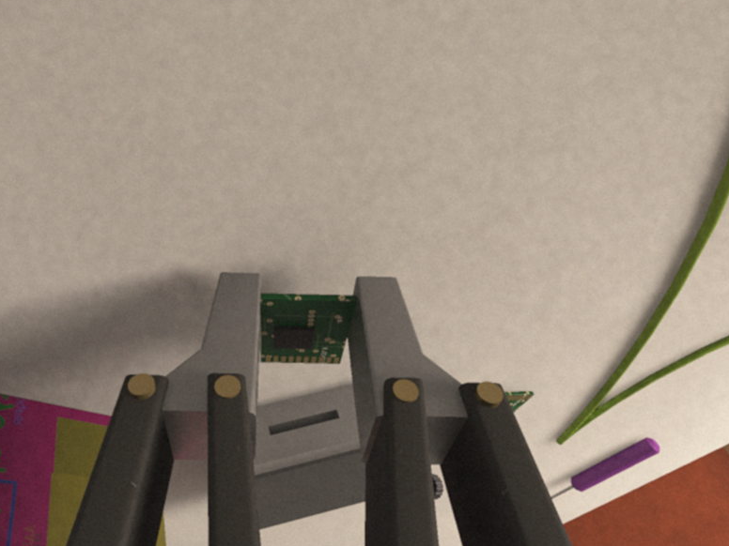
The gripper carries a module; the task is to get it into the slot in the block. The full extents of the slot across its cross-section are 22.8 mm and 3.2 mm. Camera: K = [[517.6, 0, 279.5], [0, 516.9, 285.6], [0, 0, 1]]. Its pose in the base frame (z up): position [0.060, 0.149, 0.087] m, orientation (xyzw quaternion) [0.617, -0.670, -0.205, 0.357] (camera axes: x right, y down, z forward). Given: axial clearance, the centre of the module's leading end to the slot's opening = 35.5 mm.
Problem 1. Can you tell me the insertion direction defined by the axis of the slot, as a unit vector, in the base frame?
[-1.00, -0.09, 0.00]
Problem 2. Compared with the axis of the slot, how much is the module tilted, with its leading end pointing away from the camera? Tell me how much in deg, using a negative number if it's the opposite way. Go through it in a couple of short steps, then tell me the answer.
If it were straight, the module would be seen about 34° from end-on
It's seen about 27° from end-on
Its back end leans 34 - 27 = 7° nearer to the camera, so its leading end points further from the camera
So: 7
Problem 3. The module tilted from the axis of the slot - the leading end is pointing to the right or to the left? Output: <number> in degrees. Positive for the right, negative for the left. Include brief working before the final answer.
Leading end at (300, 360)
30 mm back along its center line: (308, 298)
If it were straight, that would be at (295, 286)
The difference has a component of 12.4 px to the right
At about 4.48 px/mm, that's 12.4 / 4.48 = 2.8 mm
Its back end leans asin(2.8 / 30) = 5° that way, so its leading end points to the left
So: -5
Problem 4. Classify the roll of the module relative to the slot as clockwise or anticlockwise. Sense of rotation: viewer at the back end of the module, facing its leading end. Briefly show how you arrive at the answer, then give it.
Across its leading end, its midline runs from (260, 360) to (339, 361)
Matched to the slot, that would run from (261, 368) to (338, 353)
So it's rolled about 14° clockwise
So: Clockwise
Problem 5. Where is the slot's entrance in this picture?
(303, 422)
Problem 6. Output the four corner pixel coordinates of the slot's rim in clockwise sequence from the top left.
(268, 426), (336, 409), (339, 418), (270, 435)
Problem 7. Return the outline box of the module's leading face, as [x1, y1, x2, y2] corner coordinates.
[260, 357, 339, 364]
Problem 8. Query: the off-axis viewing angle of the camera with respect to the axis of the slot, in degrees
27°
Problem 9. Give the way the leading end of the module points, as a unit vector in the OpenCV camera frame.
[-0.03, 0.58, 0.82]
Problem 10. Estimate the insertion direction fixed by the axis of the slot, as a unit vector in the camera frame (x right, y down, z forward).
[0.07, 0.66, 0.74]
